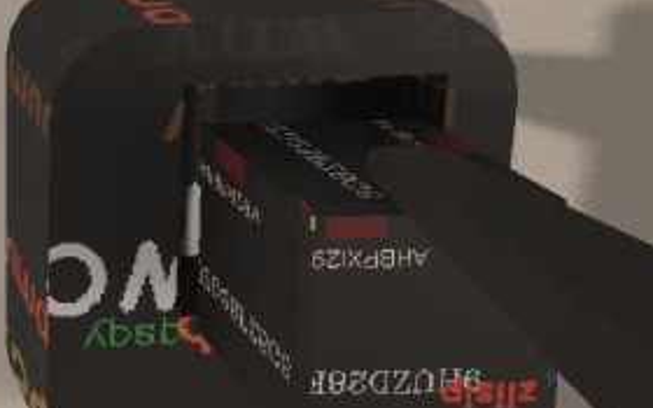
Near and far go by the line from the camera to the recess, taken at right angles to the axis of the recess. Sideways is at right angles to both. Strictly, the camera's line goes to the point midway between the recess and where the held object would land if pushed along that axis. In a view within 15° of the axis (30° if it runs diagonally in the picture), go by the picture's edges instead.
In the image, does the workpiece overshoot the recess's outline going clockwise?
Yes.
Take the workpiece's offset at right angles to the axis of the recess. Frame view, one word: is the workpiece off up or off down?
down
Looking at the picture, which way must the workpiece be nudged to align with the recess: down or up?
Up
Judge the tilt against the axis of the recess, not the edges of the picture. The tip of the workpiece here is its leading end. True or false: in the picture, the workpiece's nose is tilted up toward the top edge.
False
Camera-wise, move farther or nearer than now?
Farther
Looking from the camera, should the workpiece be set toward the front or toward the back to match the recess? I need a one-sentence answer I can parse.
It should be set toward the back.
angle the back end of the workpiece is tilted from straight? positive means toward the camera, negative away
+4°
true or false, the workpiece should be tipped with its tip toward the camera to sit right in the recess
true
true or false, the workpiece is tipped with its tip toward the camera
false
